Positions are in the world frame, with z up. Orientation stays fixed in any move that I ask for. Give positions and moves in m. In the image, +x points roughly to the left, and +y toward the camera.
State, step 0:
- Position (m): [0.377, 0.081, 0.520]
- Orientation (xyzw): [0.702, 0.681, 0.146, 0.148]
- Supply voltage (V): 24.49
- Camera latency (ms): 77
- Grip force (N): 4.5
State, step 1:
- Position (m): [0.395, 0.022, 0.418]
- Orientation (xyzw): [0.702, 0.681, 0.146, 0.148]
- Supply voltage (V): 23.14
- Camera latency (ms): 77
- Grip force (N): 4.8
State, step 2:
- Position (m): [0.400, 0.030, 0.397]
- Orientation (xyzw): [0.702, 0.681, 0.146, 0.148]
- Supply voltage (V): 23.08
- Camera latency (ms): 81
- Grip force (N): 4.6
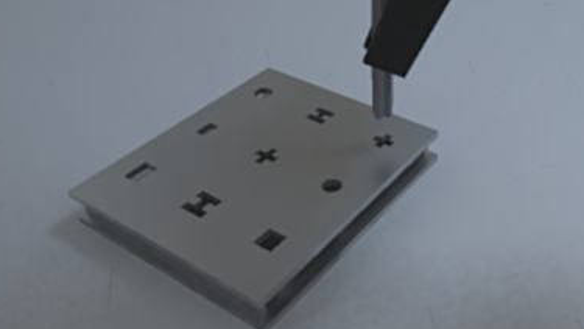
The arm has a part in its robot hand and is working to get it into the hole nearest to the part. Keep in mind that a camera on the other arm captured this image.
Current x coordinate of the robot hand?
0.400
